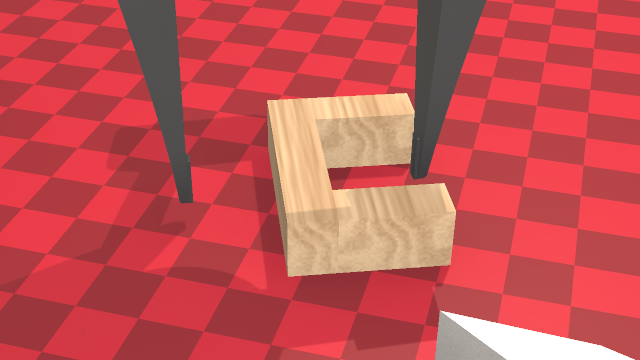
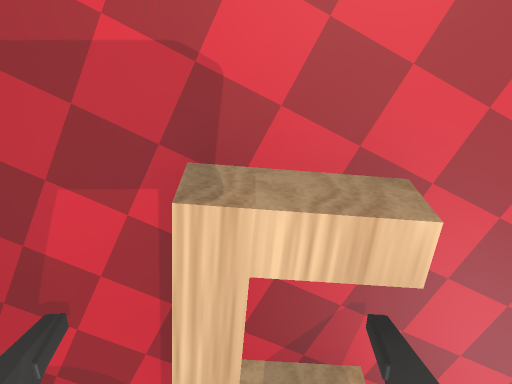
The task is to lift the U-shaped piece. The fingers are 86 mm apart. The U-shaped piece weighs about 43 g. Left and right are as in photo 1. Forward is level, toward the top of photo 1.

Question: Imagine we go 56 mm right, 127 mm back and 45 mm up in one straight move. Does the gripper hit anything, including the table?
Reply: No
